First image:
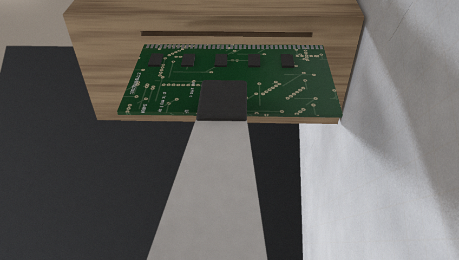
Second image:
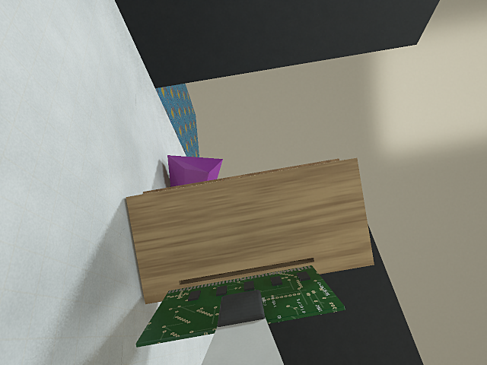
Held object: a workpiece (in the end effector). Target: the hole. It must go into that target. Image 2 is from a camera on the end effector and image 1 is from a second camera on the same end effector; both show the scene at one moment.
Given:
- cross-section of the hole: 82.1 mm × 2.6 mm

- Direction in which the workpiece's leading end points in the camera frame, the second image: [-0.01, -0.02, 1.00]
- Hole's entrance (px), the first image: (226, 34)
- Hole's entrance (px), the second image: (246, 271)
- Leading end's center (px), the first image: (232, 45)
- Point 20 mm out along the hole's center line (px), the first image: (223, 56)
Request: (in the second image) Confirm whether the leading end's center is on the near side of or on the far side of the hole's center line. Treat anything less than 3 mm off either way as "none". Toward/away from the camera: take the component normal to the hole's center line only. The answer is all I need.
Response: none
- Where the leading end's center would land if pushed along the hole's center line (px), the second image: (240, 272)
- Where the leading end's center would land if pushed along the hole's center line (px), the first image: (233, 34)
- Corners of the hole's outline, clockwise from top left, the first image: (142, 30), (311, 32), (310, 37), (143, 35)
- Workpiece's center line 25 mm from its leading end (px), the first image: (230, 77)
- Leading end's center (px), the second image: (240, 279)
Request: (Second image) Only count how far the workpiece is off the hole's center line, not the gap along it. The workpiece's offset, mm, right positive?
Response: -3.6 mm
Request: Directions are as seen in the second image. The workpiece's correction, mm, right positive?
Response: 3.6 mm
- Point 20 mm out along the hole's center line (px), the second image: (247, 284)
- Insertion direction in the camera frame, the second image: [-0.01, -0.02, 1.00]
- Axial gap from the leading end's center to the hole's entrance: 10.9 mm
